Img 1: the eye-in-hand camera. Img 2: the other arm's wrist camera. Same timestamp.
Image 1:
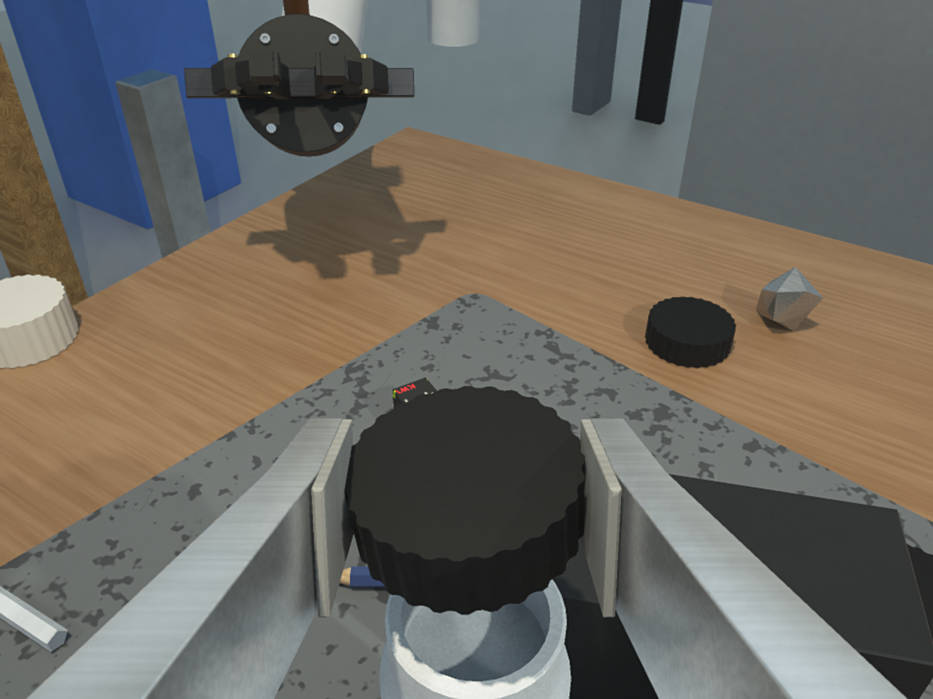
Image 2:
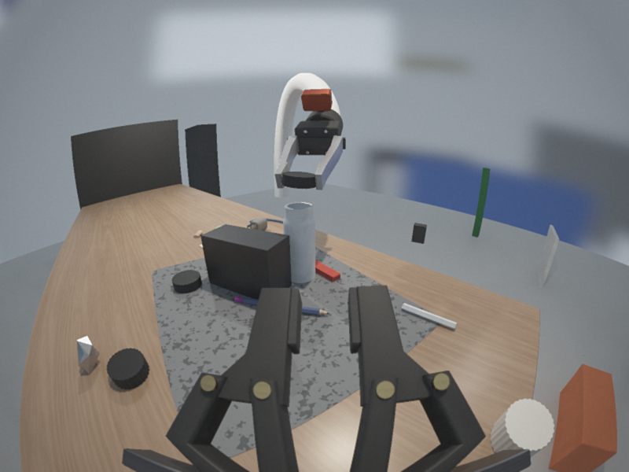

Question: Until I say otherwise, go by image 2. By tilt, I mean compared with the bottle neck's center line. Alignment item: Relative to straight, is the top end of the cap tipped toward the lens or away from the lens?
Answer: The top end is tipped 2° toward the lens.
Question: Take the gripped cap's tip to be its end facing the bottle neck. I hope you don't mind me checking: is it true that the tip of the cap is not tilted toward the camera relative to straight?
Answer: Yes
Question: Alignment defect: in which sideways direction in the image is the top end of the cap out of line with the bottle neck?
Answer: Right
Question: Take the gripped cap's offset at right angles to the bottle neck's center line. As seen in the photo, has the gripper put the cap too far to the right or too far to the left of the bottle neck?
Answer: It has put it too far to the right.
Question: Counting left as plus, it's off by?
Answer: -0.8 mm
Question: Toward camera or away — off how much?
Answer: 2.3 mm toward the camera.
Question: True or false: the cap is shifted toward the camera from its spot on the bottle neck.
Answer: True
